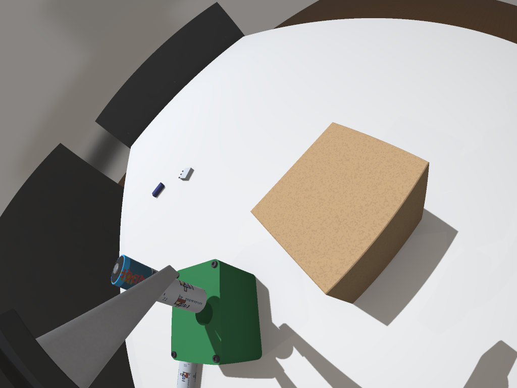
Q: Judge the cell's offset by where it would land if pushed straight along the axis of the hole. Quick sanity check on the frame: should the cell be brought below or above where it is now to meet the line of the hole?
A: Below

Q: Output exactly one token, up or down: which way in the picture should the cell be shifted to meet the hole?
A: down

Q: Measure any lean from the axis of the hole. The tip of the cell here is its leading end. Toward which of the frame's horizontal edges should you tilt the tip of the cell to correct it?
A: Toward the top edge

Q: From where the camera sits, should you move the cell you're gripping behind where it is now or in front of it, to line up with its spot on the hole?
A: Behind

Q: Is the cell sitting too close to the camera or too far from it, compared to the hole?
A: Too close

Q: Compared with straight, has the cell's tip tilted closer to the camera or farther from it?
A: Closer to the camera.

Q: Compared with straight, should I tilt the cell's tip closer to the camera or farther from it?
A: Farther from the camera.

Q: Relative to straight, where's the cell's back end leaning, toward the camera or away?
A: It's leaning away from the camera.
